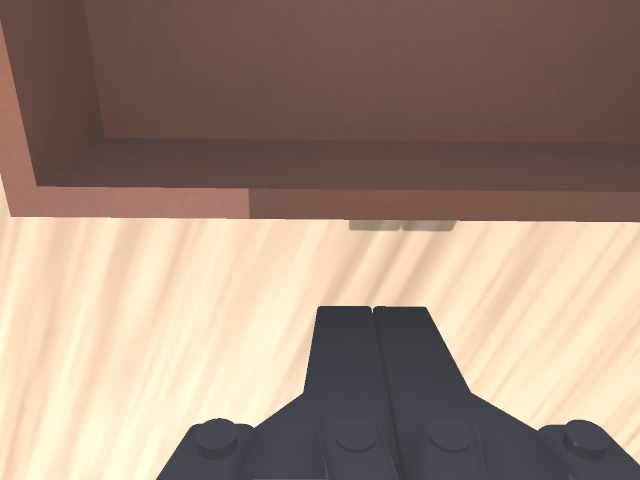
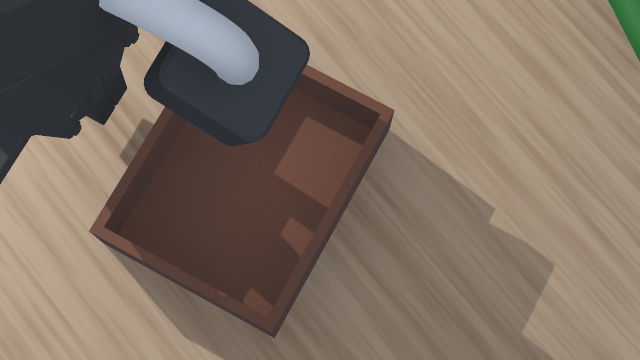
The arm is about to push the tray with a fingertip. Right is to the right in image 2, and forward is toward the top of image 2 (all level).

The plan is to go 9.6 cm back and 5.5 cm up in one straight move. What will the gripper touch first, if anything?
Nothing
